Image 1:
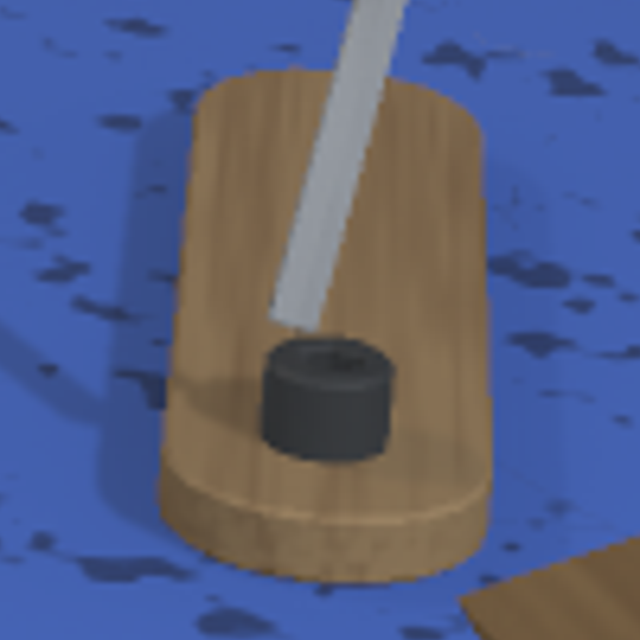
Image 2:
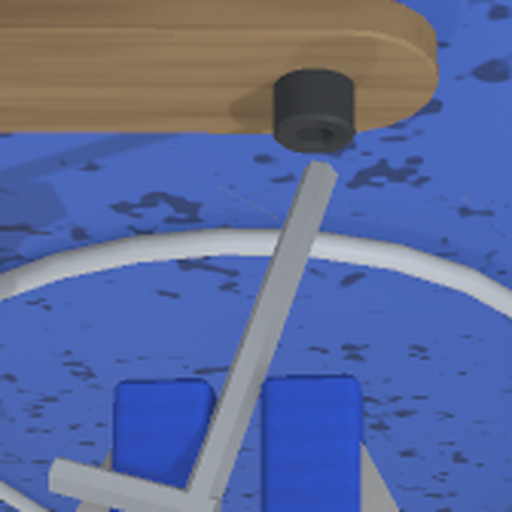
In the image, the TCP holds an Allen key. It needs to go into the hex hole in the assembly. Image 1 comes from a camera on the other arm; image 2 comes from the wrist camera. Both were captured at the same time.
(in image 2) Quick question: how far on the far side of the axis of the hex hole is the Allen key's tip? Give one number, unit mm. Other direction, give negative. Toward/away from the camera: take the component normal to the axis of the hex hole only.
2.4

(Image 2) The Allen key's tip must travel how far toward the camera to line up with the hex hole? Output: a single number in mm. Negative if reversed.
2.4

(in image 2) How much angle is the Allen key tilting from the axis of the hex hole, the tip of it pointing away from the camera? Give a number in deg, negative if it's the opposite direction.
11

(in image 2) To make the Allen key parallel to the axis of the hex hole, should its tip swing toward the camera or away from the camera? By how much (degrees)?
toward, 11°
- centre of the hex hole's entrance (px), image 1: [331, 357]
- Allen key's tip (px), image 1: [290, 326]
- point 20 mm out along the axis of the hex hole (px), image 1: [364, 10]
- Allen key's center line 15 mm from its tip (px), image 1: [363, 58]
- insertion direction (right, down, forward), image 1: [-0.09, 0.97, 0.21]
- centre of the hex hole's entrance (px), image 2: [314, 137]
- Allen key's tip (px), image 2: [322, 169]
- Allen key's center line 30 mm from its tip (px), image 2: [212, 467]
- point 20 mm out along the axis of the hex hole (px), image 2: [315, 358]
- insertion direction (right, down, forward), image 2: [0.00, -0.96, 0.28]
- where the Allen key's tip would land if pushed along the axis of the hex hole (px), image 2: [321, 150]
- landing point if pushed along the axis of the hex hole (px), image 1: [287, 358]
